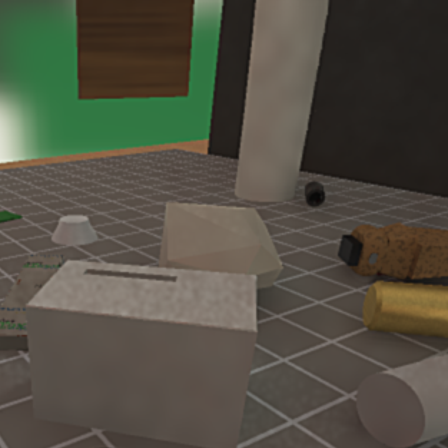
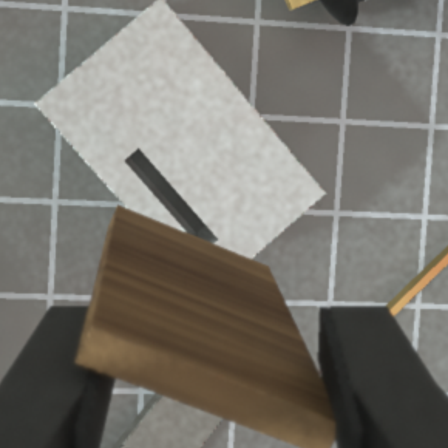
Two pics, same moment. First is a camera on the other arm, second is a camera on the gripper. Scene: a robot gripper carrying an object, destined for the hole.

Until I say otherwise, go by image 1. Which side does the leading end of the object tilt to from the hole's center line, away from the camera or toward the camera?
Toward
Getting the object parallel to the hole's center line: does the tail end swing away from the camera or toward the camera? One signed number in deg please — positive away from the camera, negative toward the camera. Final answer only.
-4
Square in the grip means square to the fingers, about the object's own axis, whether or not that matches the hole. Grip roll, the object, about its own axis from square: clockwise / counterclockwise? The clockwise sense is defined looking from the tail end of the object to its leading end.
Clockwise
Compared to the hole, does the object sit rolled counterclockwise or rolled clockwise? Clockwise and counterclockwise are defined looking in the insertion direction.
Counterclockwise
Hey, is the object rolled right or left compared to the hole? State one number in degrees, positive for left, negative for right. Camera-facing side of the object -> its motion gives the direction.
-26
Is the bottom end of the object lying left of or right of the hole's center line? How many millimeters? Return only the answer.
Left, 1 mm
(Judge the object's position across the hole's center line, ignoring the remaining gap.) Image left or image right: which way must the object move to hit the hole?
Image right
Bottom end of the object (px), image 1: [133, 98]
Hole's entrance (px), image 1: [129, 275]
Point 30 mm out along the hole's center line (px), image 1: [132, 194]
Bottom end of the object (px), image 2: [189, 246]
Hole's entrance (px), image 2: [171, 200]
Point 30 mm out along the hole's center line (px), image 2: [177, 219]
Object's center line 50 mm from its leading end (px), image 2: [202, 334]
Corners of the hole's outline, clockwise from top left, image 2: [123, 160], [138, 147], [218, 239], [204, 252]
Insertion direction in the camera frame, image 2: [-0.13, -0.06, 0.99]
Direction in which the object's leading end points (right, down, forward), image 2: [-0.09, -0.12, 0.99]
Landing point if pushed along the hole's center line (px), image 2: [174, 201]
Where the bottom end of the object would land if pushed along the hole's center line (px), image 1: [127, 275]
